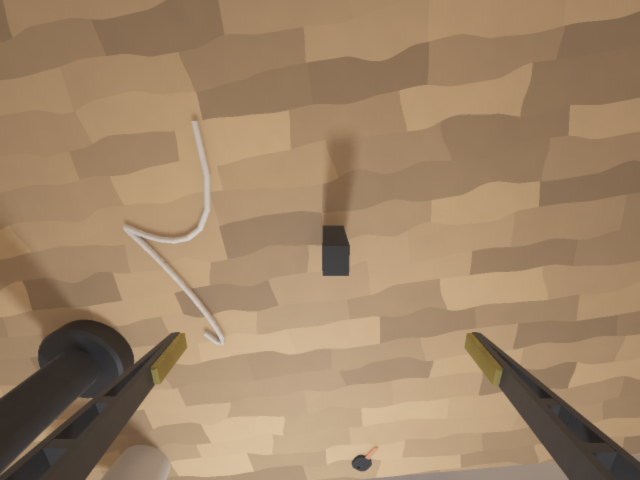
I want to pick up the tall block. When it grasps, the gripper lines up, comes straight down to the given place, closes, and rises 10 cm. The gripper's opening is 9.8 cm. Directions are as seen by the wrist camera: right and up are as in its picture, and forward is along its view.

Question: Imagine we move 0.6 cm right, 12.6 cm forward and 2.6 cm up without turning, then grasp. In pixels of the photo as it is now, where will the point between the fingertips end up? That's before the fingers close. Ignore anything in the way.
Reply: (329, 251)

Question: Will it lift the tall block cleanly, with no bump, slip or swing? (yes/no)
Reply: yes

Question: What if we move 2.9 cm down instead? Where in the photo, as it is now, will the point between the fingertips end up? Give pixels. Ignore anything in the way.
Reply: (324, 422)

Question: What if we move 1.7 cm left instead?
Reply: (277, 339)
